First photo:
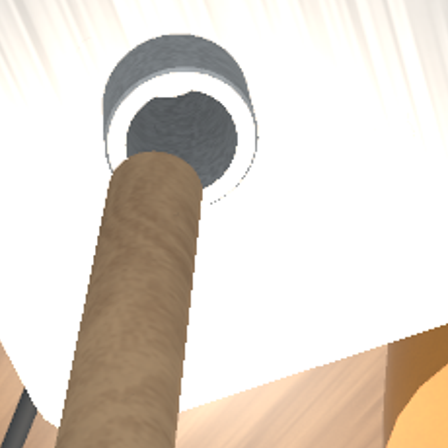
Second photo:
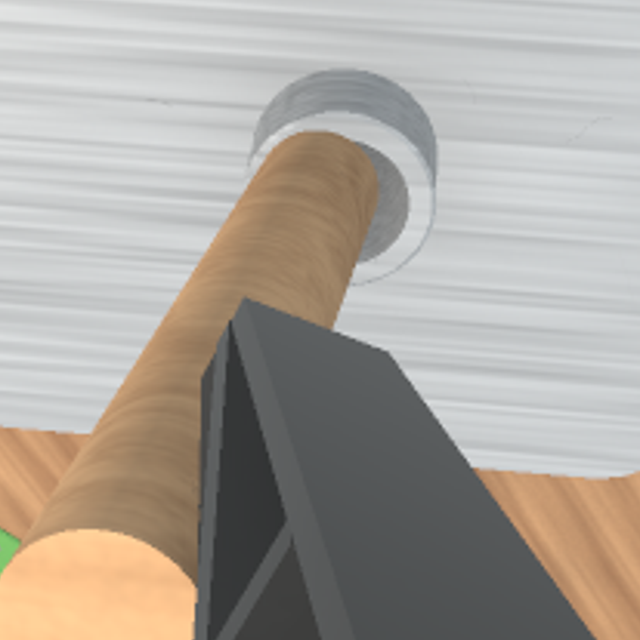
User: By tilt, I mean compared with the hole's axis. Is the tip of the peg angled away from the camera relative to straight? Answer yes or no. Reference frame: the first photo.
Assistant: no
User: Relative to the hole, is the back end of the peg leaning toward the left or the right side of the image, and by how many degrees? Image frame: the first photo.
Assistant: Toward the left side, 9 degrees
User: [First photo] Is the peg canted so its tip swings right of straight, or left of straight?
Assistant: Right
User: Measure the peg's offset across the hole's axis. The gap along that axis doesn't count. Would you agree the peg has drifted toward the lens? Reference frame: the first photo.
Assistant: No
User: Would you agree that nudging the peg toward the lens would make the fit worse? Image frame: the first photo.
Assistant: No
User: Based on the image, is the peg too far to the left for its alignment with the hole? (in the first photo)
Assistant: Yes
